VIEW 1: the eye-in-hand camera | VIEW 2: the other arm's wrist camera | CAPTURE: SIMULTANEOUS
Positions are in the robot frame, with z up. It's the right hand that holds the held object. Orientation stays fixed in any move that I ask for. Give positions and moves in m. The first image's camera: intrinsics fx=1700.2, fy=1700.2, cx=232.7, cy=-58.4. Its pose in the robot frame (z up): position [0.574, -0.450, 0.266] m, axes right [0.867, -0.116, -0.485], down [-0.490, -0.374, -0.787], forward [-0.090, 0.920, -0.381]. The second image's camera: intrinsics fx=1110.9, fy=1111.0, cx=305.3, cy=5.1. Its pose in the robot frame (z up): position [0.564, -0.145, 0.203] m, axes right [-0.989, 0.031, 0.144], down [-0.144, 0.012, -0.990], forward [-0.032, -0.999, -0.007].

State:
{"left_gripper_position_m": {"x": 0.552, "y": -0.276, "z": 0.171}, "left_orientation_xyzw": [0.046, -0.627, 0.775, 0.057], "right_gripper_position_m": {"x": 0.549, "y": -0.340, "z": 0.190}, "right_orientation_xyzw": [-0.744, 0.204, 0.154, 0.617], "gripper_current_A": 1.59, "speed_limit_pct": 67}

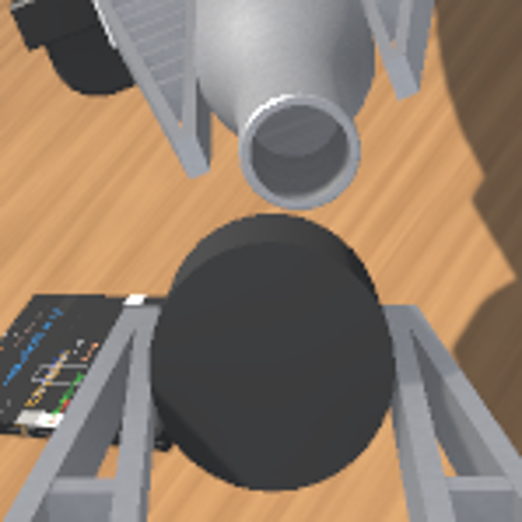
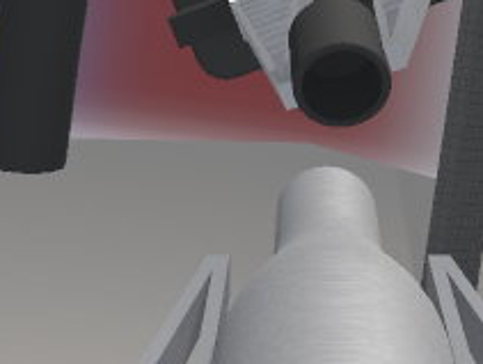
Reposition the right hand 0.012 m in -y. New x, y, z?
{"x": 0.549, "y": -0.352, "z": 0.190}
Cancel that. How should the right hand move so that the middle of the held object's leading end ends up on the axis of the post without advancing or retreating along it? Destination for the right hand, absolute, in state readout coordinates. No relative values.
{"x": 0.552, "y": -0.341, "z": 0.186}
